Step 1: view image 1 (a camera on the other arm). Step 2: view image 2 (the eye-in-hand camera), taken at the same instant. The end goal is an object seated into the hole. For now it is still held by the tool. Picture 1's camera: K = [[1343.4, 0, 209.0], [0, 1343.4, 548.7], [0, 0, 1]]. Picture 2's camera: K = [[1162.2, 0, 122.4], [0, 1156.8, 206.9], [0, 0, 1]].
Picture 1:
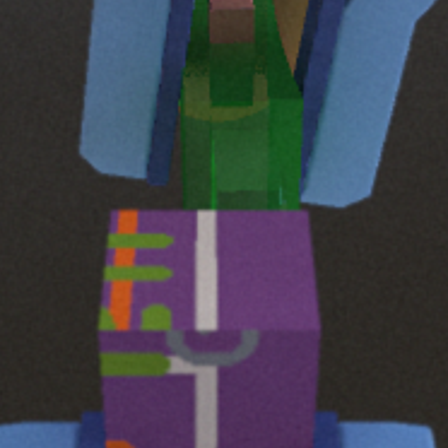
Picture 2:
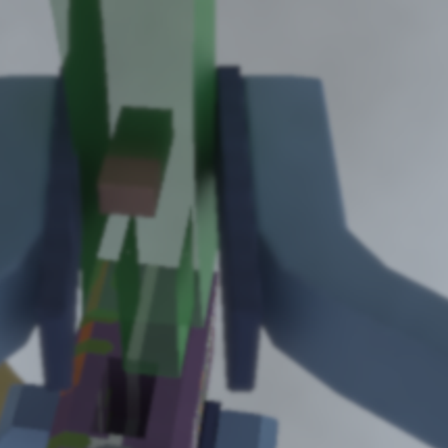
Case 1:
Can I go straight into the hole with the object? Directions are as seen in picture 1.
Not yet. Tilt the object's rear end 3° right, pivoting on its tip. Shift the object 3 mm left. Then guide it straight in.
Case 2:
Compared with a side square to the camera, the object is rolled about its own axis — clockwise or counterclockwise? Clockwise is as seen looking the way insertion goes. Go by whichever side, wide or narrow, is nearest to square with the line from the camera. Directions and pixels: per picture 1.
Counterclockwise
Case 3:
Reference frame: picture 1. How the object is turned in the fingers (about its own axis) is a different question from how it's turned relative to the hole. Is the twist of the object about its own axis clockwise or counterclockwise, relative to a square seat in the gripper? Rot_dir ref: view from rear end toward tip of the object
Clockwise
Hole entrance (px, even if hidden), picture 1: (208, 301)
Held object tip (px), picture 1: (249, 239)
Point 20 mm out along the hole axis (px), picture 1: (208, 171)
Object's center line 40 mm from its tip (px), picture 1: (222, 36)
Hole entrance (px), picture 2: (125, 396)
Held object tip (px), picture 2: (159, 338)
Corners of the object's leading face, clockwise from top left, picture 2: (142, 301), (192, 306), (178, 377), (125, 371)
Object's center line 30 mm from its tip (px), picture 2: (145, 68)
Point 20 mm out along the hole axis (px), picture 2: (122, 251)
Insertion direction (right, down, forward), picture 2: [0.01, 0.72, 0.70]
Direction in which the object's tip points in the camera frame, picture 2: [0.06, 0.73, 0.69]
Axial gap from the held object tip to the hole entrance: 9 mm
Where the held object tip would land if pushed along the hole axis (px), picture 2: (159, 399)
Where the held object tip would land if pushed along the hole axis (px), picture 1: (252, 303)
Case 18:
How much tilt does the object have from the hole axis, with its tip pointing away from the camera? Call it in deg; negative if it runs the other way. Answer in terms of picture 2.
-1
